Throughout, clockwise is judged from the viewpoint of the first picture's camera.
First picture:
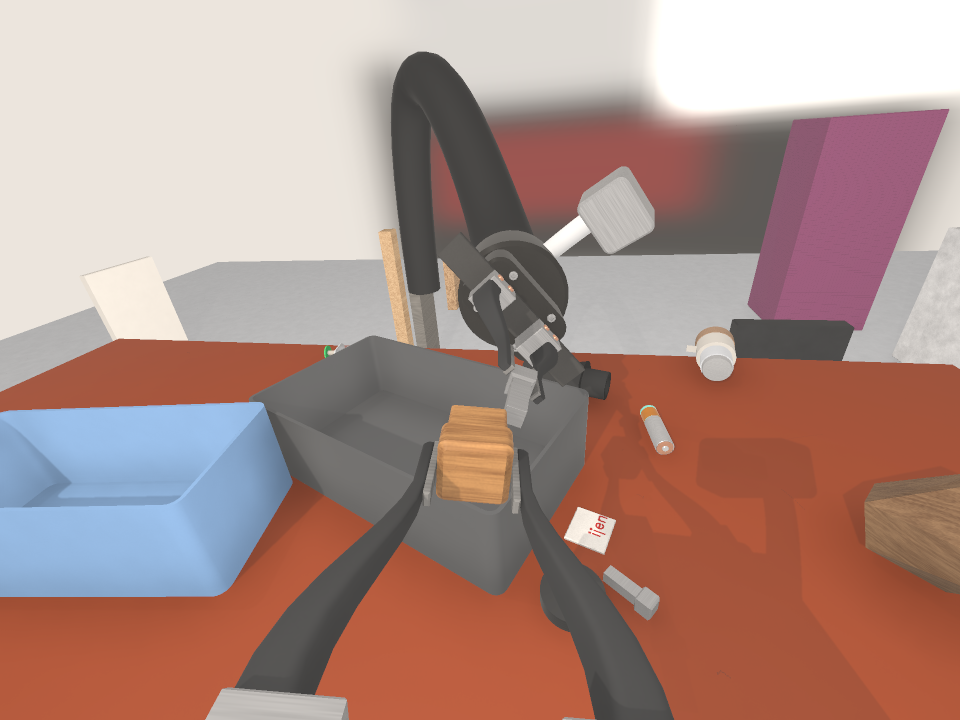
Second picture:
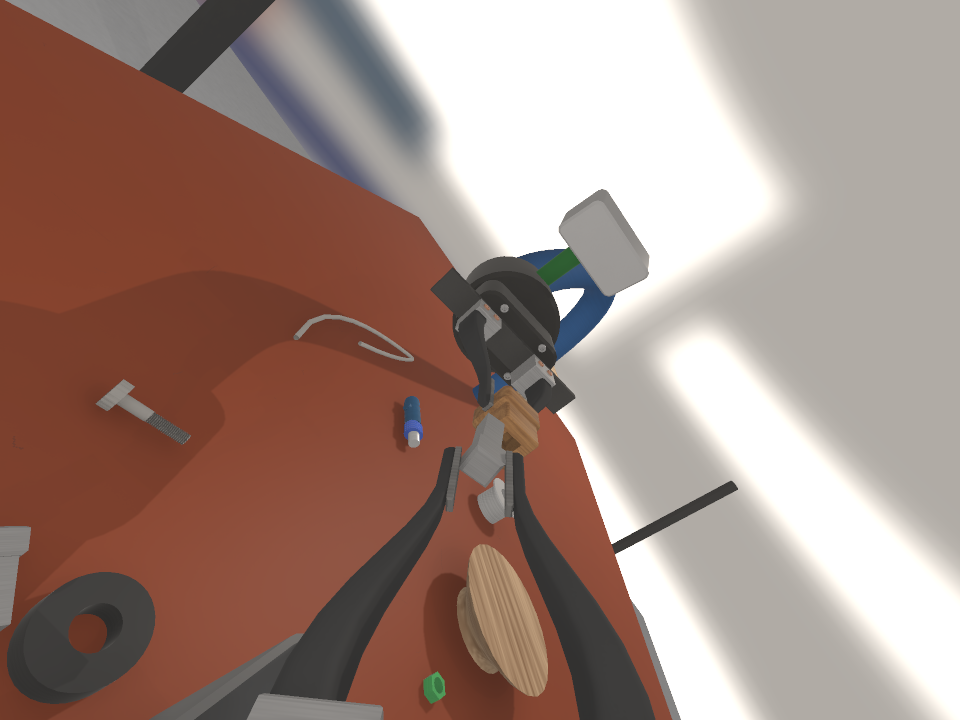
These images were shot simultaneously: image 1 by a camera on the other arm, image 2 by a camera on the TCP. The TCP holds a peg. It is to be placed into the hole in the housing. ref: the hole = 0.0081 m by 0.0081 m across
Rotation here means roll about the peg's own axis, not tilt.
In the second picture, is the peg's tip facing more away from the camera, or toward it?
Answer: Away
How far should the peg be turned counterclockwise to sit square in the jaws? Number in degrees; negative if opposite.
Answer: -32
